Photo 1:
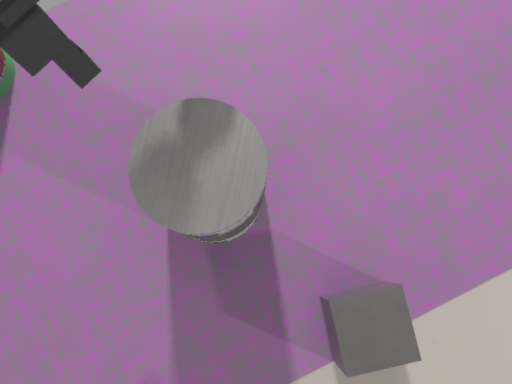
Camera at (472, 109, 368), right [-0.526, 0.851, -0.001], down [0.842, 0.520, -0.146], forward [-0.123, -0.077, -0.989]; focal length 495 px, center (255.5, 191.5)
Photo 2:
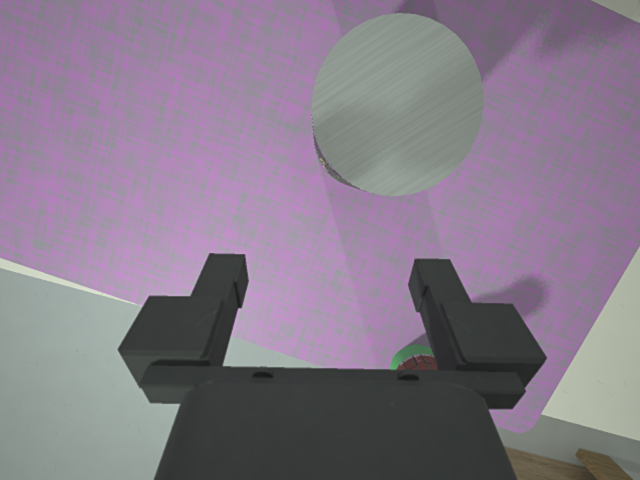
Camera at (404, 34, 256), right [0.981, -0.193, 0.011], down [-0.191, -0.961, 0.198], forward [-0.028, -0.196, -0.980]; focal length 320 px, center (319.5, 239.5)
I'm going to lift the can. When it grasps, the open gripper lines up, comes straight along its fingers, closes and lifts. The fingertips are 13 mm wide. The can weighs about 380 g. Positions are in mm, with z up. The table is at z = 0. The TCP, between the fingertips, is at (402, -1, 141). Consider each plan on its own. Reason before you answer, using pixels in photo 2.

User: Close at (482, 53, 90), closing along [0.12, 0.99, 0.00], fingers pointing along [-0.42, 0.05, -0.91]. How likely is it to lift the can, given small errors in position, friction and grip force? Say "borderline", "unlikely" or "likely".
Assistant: Open fingertips: (466, 37) and (464, 169)
Their height above the table: 90 mm
Way in: clear.
The fingers overlap it by 11 mm from their tips.
They meet a corner or a slope.
That's too steep for friction to hold.
Answer: unlikely

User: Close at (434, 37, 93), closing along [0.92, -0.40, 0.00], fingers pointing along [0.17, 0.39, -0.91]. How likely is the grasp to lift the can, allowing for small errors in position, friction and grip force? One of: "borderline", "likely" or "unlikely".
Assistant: Open fingertips: (313, 143) and (432, 170)
Their height above the table: 93 mm
Way in: a finger hits the can at (444, 178).
Answer: unlikely
